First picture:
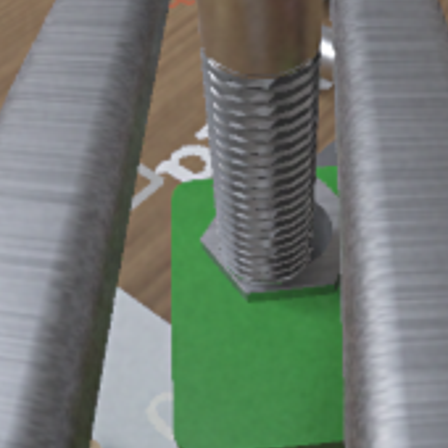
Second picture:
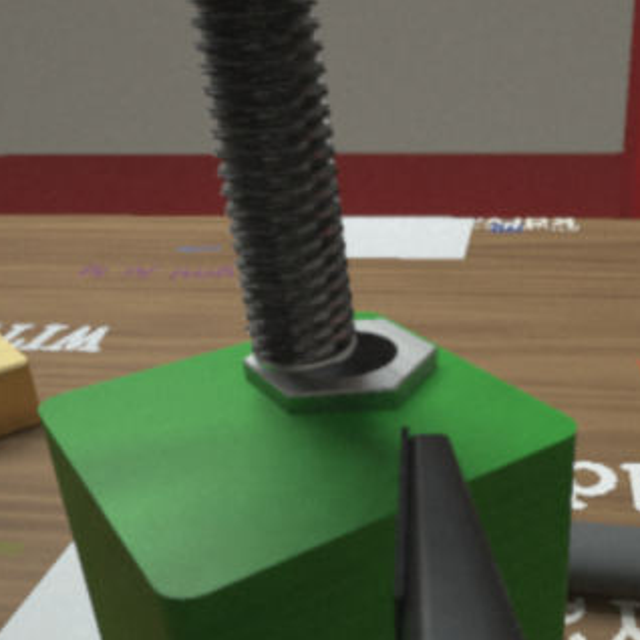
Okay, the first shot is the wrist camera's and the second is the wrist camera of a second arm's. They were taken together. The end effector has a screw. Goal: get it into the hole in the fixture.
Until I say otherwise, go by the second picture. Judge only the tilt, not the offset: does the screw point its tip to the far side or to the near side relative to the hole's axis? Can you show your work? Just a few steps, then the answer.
If it were straight, the screw would be seen about 66° from end-on
It's seen about 63° from end-on
Its top leans 66 - 63 = 3° to the near side, so its tip points to the far side
=> Far side
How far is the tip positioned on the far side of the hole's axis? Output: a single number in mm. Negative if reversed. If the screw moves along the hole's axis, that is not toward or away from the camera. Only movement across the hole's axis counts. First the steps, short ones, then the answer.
The second picture: tip at (305, 349), hole at (340, 352)
The first picture: tip at (266, 248), hole at (283, 230)
Let g be the gap along the axis, d the offset away from the second picture's camera, and s the offset to the right in the second picture
s ≈ -6.4 mm
In the second picture it looks 1.2 mm out along the axis: 0.91 g + 0.41 d + 0.01 s = 1.2
In the first picture it looks -3.8 mm across the axis (right is positive): -0.9 d + 0.43 s = -3.8
Solving: g = 0.9 mm, d = 1.2 mm
=> 1.2
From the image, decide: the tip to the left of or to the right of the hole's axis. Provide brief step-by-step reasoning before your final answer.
Tip at (305, 349), hole at (340, 352)
Gap along the axis ≈ 0.9 mm
Pushed straight in, it lands at (305, 353)
Its miss has a component of 34.7 px left
Scale that way ≈ 5.41 px/mm
Offset = 34.7 / 5.41 = 6.4 mm
=> Left
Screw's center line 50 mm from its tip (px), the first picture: (262, 88)
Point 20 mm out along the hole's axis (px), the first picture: (278, 170)
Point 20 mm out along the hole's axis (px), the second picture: (332, 248)
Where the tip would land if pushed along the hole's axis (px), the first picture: (266, 250)
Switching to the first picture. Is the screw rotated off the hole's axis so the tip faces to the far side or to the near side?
Far side
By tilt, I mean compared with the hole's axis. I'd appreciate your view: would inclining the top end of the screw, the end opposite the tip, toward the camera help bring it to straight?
No
